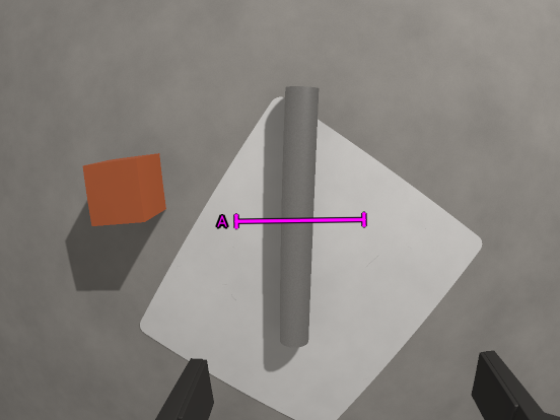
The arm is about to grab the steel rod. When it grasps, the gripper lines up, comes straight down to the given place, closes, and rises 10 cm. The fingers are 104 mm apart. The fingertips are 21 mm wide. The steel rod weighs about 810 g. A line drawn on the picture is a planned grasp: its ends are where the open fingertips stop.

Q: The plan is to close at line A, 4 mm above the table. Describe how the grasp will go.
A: It's held firmly, and lifts cleanly.
